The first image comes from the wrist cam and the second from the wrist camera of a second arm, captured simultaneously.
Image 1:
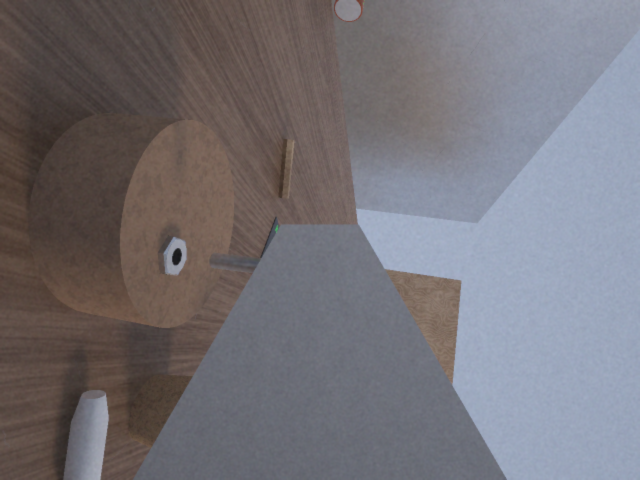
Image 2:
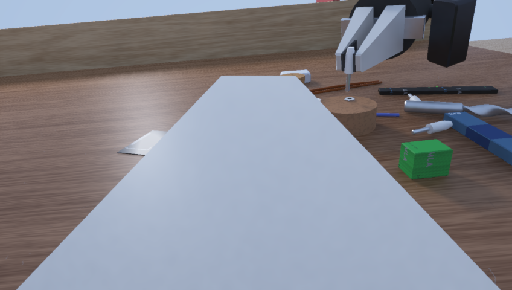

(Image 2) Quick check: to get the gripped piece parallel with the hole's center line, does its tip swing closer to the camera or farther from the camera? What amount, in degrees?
Closer, 1°

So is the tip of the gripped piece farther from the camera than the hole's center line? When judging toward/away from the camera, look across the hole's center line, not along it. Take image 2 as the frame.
No

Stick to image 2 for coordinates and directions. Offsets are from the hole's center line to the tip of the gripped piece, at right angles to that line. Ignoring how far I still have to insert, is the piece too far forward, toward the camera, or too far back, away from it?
It's too far forward.

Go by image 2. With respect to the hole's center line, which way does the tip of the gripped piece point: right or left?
Left

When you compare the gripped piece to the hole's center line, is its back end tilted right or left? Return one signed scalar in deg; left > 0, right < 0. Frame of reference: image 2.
-2
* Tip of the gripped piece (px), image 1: [211, 260]
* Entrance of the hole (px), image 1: [176, 256]
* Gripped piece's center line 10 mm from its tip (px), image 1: [248, 264]
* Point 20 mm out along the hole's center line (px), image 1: [251, 268]
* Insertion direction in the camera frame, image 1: [-0.98, -0.14, 0.17]
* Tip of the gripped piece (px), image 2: [347, 91]
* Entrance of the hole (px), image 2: [349, 98]
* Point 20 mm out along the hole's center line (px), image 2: [350, 78]
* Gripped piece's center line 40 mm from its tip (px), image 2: [350, 48]
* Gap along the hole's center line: 7.9 mm
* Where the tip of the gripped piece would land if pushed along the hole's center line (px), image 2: [347, 99]
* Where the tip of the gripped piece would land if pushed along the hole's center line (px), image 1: [183, 255]
